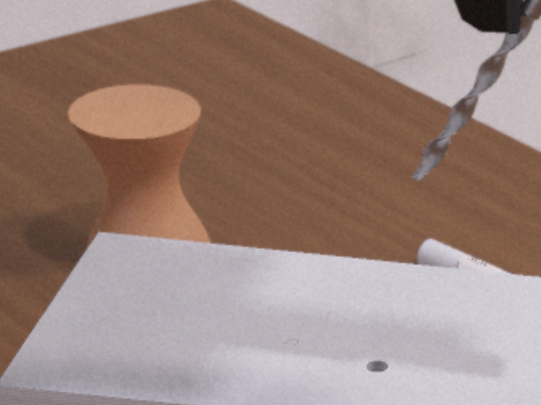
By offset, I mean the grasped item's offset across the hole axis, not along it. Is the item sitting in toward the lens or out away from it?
in
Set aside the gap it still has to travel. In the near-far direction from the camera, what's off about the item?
It's too near the camera.
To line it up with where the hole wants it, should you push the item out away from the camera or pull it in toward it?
Push out
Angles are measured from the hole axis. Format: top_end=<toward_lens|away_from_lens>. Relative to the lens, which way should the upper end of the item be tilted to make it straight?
top_end=away_from_lens
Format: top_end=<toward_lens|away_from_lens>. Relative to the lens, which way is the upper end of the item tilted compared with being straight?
top_end=toward_lens
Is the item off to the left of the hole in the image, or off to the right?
It's off to the right.
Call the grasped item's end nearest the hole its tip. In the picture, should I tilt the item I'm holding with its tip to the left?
No
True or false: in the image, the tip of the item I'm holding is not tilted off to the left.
False
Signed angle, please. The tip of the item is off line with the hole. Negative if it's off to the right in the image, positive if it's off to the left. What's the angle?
28.3°
